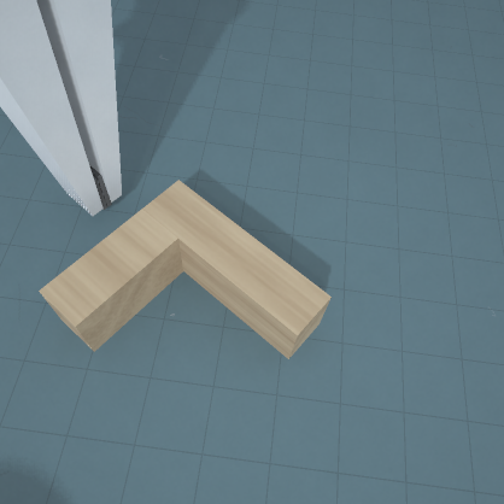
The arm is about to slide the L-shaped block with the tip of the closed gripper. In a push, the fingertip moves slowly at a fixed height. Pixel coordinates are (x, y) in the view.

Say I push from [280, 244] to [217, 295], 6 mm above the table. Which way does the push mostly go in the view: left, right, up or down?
left

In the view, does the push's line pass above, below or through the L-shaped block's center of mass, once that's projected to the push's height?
Below it

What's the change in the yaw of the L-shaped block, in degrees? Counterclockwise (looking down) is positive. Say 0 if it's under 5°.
-8
